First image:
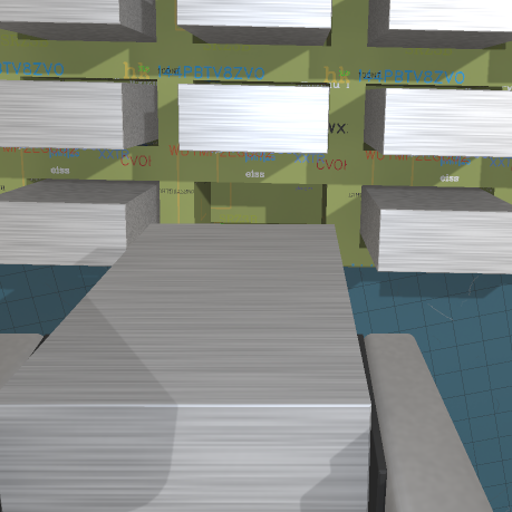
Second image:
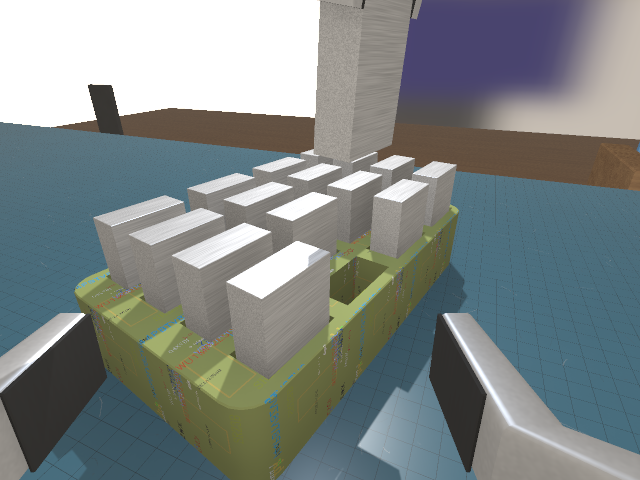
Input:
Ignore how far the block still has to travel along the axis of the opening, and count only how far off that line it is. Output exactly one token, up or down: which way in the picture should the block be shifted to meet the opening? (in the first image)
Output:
down
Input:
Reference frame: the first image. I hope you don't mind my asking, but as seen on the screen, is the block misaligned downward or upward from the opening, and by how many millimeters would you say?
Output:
Upward, 2 mm
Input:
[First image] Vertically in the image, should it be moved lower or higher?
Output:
Lower
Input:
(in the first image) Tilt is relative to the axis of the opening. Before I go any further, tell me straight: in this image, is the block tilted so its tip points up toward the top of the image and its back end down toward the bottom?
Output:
Yes
